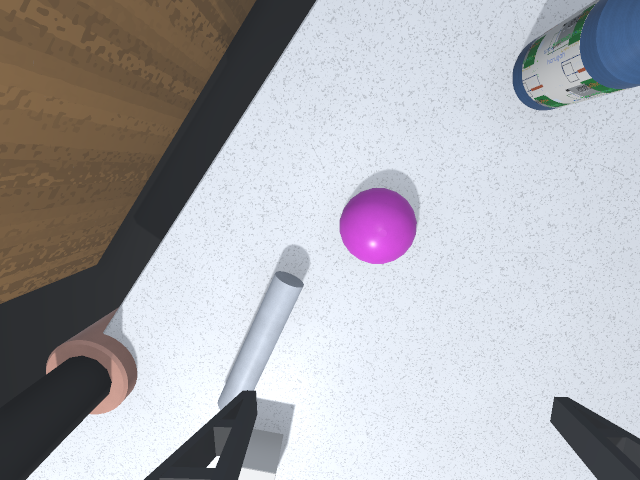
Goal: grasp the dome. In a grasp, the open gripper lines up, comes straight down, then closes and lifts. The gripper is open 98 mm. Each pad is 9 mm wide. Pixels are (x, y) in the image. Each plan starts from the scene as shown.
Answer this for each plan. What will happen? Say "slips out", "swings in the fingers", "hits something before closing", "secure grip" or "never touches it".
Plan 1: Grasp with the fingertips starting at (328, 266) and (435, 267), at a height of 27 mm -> never touches it
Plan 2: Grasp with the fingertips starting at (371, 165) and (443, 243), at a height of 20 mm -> slips out
